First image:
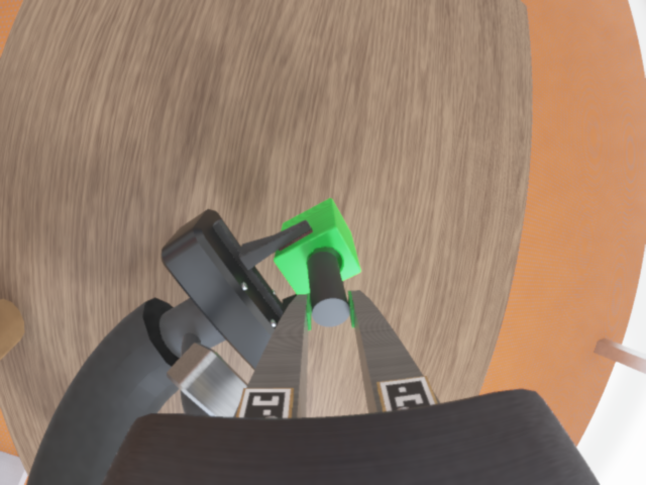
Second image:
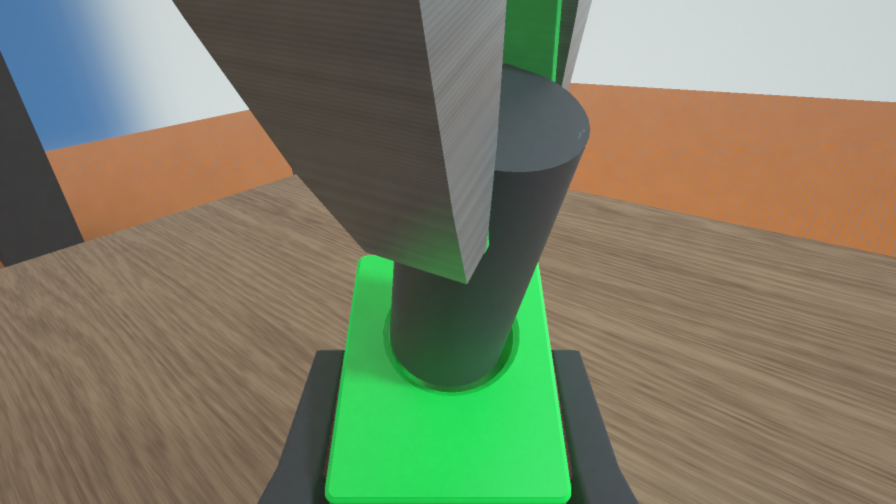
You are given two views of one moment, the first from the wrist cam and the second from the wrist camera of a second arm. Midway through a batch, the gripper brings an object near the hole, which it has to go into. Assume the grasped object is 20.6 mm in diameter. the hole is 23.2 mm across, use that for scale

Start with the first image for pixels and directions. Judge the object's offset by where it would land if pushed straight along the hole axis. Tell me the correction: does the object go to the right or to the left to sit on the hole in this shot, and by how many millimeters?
To the right, 2 millimeters
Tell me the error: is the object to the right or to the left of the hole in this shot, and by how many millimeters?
To the left, 2 millimeters
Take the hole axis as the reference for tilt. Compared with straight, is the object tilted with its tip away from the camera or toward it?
It's tilted with its tip toward the camera.
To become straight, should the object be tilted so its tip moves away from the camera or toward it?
It should be tilted so its tip moves away from the camera.
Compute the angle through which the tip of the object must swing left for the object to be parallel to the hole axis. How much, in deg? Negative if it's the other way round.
-4
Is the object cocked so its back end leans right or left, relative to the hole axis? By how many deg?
4° right
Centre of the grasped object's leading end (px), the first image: (322, 264)
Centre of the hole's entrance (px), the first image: (325, 263)
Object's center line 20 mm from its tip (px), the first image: (325, 283)
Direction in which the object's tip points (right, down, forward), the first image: [-0.10, -0.49, 0.86]
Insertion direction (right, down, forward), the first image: [-0.02, -0.41, 0.91]
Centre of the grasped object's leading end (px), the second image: (446, 333)
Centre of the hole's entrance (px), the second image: (451, 330)
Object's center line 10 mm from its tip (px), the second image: (453, 302)
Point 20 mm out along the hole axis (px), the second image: (452, 265)
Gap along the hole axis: 2 mm
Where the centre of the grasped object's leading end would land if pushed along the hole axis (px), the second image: (446, 338)
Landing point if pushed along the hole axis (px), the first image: (322, 263)
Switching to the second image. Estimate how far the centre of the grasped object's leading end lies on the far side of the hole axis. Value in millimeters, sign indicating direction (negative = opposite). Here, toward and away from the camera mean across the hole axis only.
-2
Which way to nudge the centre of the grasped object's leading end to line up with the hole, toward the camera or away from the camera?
Away
